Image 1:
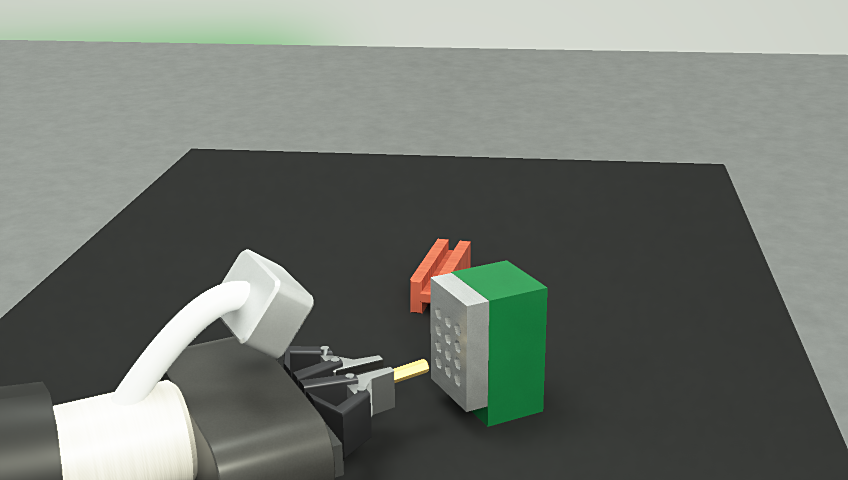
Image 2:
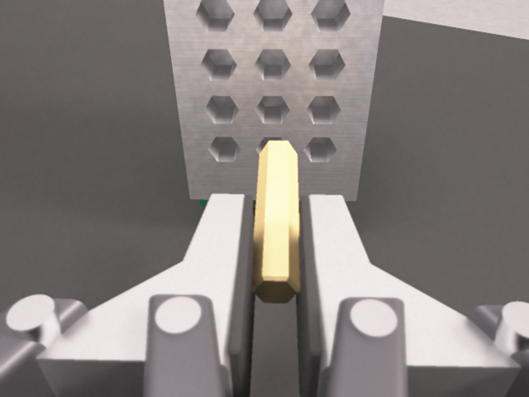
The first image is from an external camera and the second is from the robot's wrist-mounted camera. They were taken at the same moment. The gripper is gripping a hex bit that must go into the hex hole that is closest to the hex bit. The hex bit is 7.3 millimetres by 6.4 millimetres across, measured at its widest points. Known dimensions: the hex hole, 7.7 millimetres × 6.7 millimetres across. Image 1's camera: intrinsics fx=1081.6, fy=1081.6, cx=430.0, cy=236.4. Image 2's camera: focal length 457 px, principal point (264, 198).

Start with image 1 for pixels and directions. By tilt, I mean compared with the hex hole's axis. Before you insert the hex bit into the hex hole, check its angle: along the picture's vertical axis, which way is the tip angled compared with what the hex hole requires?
Up
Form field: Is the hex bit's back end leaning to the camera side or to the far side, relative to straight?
The back end leans 3° to the far side.
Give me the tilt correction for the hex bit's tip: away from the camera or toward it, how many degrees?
Away from the camera, 3°
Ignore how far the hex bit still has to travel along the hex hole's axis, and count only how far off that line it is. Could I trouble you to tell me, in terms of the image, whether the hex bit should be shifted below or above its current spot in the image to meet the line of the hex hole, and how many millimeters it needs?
Above, 2.8 mm
